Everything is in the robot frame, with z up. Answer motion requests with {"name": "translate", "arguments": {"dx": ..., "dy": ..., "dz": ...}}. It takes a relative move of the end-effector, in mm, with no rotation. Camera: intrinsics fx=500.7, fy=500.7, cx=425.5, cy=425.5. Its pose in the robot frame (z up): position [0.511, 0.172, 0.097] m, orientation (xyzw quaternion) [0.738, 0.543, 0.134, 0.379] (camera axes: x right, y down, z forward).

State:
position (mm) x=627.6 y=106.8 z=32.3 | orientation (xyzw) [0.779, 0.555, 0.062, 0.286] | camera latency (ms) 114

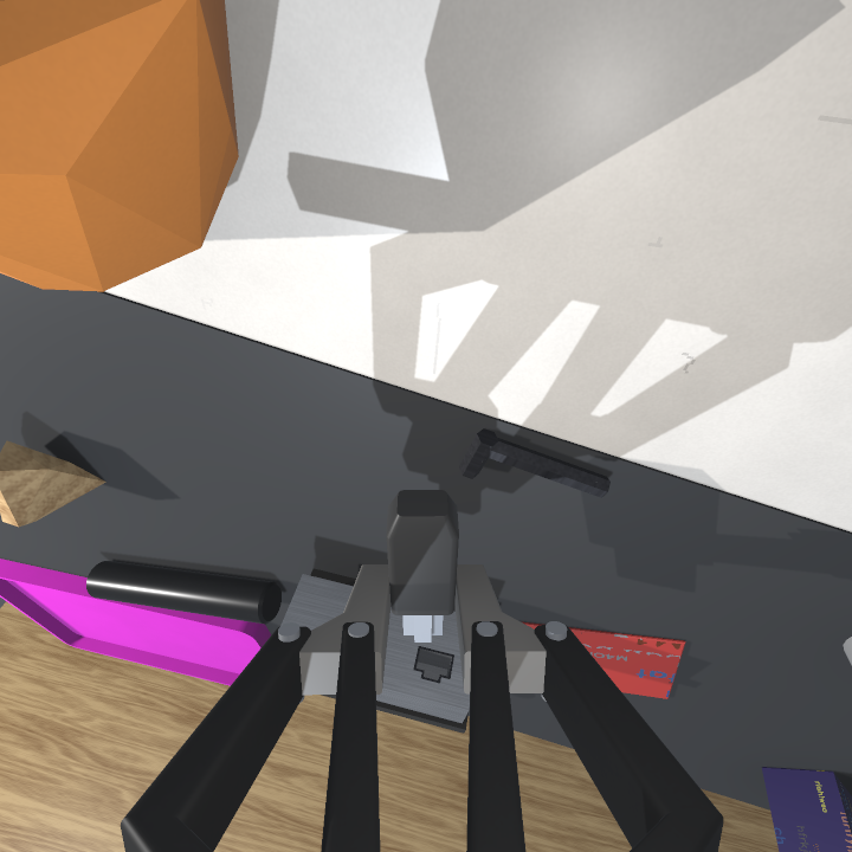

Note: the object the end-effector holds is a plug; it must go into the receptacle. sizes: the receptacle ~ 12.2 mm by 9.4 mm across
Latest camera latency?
114 ms
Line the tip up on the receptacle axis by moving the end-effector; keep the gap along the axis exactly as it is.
{"name": "translate", "arguments": {"dx": 2.9, "dy": 5.7, "dz": -4.2}}
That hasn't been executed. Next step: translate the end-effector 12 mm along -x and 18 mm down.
{"name": "translate", "arguments": {"dx": -12.0, "dy": 0.0, "dz": -18.0}}
